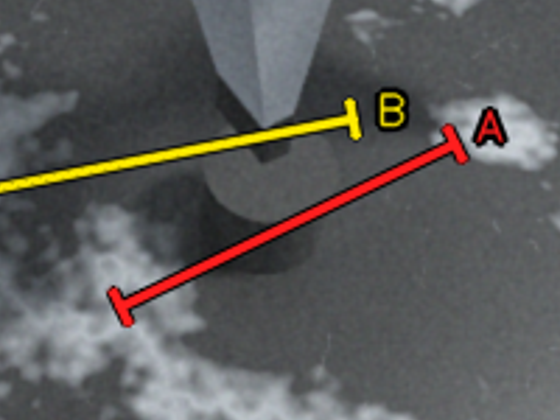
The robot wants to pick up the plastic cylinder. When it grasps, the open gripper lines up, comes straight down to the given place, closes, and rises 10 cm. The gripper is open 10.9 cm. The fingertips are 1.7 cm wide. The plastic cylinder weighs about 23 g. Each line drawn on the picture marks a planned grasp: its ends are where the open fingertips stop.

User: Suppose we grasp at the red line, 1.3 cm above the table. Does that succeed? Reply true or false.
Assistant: true
